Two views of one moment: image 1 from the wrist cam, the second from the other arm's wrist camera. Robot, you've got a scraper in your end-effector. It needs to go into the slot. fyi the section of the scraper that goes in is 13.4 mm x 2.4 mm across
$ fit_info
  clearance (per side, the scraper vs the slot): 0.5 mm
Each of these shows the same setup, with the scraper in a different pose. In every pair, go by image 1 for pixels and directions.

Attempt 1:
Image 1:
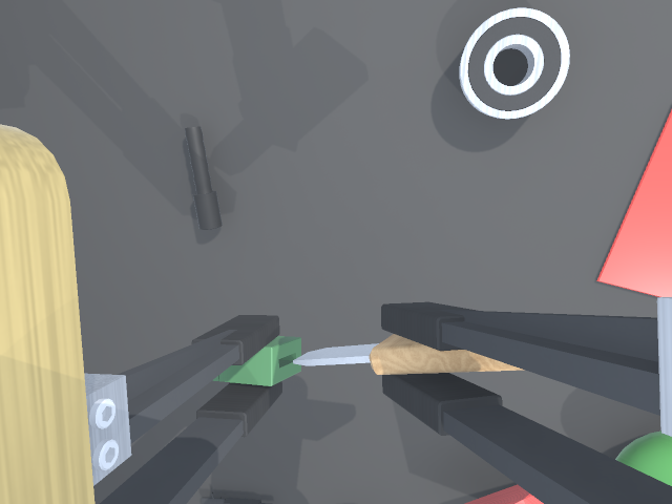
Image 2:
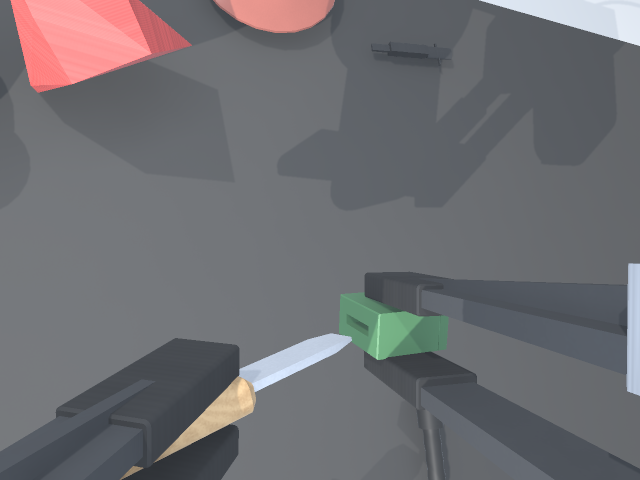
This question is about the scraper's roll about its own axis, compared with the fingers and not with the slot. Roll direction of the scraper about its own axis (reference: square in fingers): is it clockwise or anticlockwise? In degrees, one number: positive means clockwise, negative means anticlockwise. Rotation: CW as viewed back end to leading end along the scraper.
-9.5
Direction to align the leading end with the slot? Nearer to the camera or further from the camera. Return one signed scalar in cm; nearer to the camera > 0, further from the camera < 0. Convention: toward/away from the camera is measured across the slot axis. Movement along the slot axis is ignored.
-0.38
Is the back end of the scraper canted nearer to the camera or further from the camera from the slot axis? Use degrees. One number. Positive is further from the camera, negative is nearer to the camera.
-16.1
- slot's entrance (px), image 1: (287, 360)
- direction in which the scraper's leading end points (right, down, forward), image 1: [-0.80, 0.18, 0.57]

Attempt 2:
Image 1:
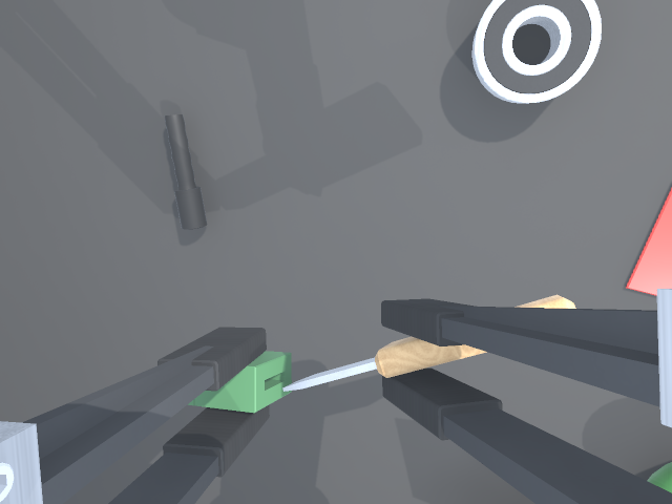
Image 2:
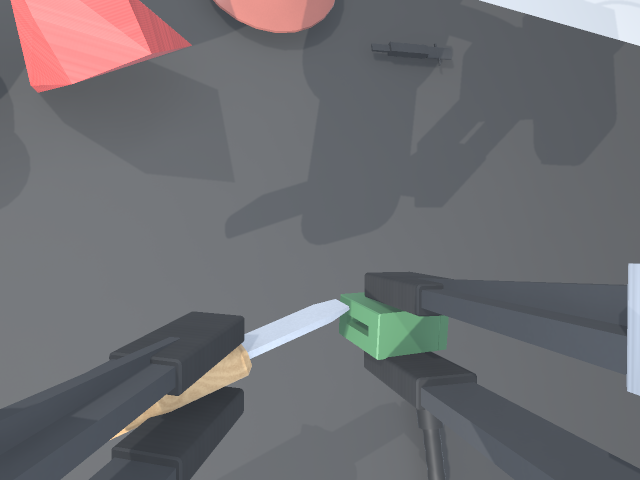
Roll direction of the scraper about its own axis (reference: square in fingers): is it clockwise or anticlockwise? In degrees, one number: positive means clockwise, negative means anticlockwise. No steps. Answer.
1.5
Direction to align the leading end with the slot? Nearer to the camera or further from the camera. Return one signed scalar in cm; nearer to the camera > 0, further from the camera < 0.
1.07
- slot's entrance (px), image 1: (275, 380)
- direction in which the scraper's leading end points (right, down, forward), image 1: [-0.88, 0.33, 0.33]
